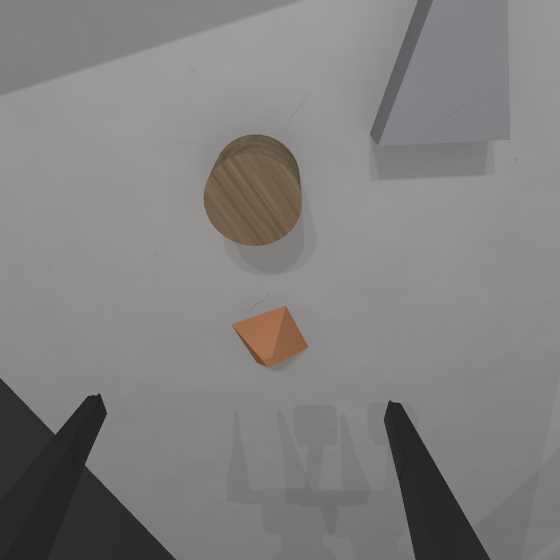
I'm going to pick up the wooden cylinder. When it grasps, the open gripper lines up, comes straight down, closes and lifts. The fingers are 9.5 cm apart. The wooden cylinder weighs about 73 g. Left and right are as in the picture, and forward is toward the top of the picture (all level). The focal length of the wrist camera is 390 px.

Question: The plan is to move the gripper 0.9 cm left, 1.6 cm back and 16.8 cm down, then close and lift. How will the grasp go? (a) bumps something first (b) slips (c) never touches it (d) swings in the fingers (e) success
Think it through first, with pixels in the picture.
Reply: Open fingertips: (186, 224) and (319, 227)
Their height above the table: 1.5 cm
Way in: clear.
The fingers overlap it by 2.8 cm from their tips.
They meet a corner or a slope.
That's too steep for friction to hold.
Answer: b

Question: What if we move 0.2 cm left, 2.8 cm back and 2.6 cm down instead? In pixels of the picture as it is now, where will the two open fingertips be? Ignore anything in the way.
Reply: (138, 396) and (357, 401)

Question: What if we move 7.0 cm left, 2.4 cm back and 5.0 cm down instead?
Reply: (10, 347) and (209, 352)

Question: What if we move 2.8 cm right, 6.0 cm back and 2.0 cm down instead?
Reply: (213, 451) and (417, 455)

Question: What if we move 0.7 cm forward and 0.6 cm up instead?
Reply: (91, 404) and (393, 411)
